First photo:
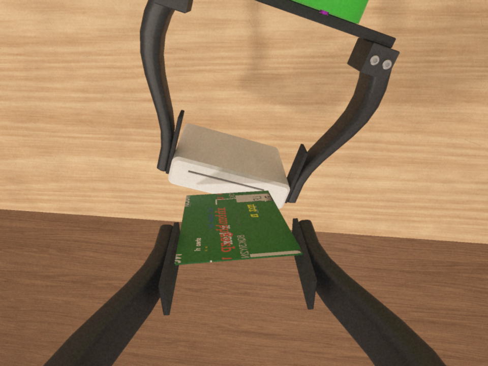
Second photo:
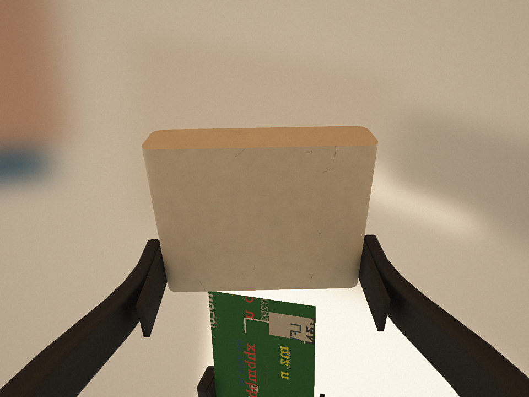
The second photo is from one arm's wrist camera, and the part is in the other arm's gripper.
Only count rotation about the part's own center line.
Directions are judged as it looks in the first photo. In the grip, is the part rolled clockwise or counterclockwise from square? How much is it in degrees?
0°
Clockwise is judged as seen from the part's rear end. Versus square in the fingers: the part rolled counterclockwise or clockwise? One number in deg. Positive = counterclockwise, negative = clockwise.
0
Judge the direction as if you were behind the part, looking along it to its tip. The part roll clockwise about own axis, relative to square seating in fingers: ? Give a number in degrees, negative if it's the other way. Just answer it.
0
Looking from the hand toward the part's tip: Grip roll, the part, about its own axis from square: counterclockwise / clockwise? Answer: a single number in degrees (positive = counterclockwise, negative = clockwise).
0
